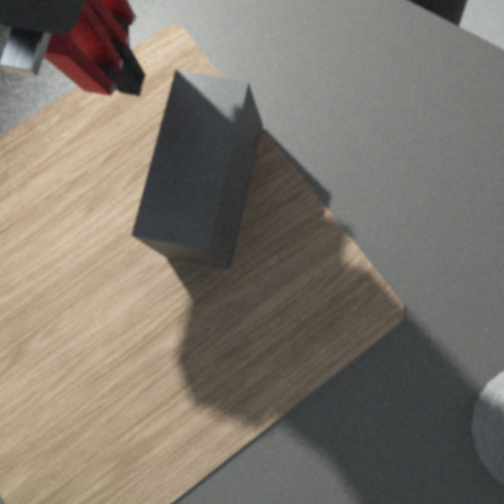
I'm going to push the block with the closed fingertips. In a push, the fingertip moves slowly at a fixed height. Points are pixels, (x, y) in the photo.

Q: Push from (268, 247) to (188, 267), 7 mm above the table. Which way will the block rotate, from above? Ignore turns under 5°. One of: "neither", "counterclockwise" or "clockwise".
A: clockwise
